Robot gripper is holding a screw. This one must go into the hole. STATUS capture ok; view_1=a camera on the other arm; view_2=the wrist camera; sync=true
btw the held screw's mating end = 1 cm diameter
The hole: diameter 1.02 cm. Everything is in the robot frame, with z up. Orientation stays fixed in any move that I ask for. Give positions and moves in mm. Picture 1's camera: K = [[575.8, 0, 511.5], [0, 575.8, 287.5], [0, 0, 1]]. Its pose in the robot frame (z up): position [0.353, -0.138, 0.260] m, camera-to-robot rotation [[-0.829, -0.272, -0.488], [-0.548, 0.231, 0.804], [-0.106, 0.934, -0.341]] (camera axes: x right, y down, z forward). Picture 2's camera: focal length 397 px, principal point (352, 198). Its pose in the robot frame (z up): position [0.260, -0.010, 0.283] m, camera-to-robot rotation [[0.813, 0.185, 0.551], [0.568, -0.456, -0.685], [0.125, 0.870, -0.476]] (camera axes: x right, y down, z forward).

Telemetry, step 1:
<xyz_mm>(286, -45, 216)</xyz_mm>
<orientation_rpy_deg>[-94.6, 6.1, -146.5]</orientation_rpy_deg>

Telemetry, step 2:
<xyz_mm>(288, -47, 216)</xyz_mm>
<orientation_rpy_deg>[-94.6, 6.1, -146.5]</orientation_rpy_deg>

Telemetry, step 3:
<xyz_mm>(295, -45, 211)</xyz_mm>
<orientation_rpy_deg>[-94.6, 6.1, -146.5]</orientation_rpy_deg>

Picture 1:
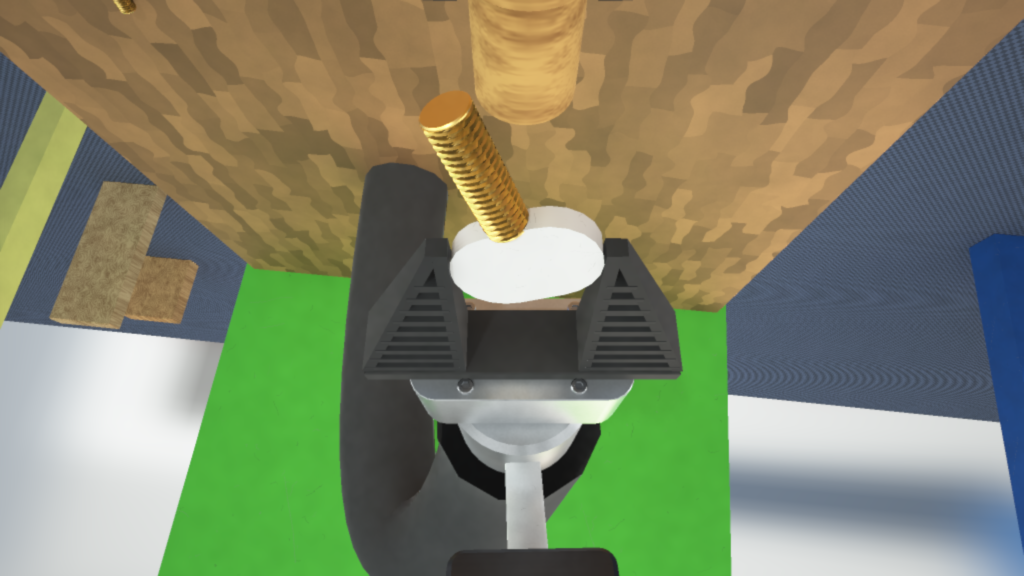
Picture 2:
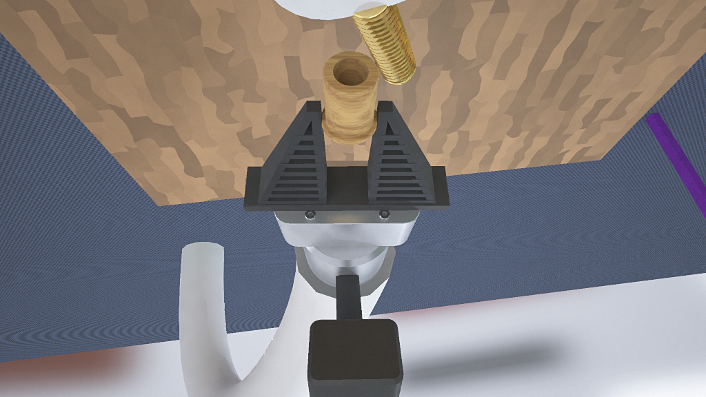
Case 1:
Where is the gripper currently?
(295, -45, 211)
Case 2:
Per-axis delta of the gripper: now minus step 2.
(7, 2, -5)
